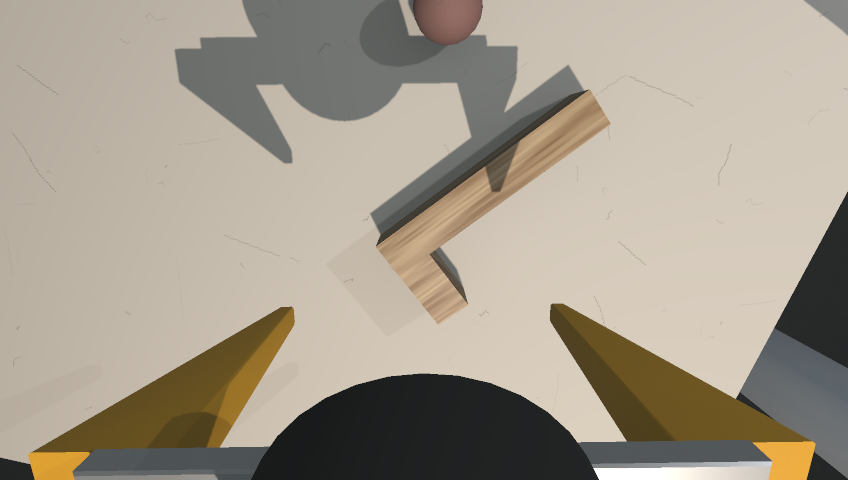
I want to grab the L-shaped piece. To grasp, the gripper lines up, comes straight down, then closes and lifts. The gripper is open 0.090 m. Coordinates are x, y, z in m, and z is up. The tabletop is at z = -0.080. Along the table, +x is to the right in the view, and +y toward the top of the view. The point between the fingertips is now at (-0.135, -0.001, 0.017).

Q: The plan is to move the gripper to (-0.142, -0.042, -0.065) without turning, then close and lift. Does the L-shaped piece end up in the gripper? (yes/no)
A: no

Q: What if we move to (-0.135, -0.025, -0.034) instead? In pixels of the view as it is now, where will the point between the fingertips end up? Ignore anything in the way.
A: (421, 315)
